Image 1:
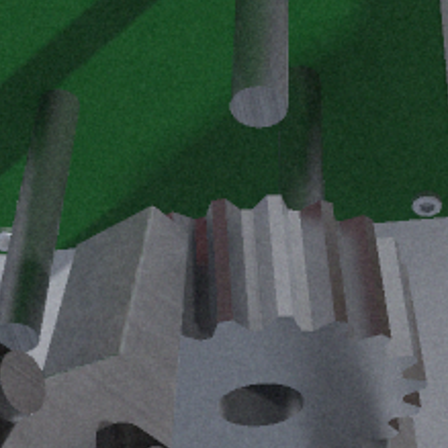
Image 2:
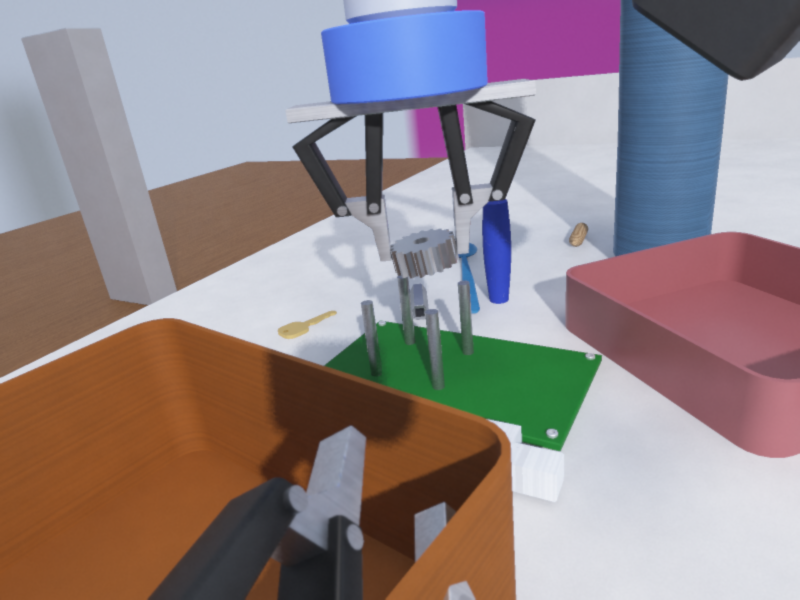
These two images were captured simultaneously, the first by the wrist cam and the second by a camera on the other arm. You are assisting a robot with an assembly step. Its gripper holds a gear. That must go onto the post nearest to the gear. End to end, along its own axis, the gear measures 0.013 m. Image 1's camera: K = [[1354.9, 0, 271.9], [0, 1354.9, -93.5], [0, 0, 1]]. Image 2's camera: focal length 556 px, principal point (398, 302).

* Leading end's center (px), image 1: (251, 287)
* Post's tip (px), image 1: (259, 107)
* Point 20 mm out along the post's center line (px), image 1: (255, 240)
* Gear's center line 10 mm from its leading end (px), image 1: (258, 377)
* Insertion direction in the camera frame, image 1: [0.01, -0.60, 0.80]
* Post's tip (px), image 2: (431, 311)
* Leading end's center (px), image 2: (427, 264)
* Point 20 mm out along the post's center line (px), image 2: (428, 275)
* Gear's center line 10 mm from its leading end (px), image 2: (422, 246)
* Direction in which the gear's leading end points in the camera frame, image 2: [0.25, 0.89, 0.39]
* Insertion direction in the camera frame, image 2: [0.11, 0.91, 0.40]
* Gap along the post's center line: 26 mm
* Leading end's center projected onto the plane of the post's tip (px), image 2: (431, 311)
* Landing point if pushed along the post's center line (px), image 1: (256, 108)
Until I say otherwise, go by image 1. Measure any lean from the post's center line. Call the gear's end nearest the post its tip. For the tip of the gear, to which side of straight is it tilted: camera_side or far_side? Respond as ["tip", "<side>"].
["tip", "camera_side"]
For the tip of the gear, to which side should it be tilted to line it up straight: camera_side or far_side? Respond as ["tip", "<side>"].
["tip", "far_side"]
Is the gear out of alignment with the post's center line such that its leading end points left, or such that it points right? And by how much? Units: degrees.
Left, 5 degrees
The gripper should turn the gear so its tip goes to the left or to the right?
So the tip goes to the right.
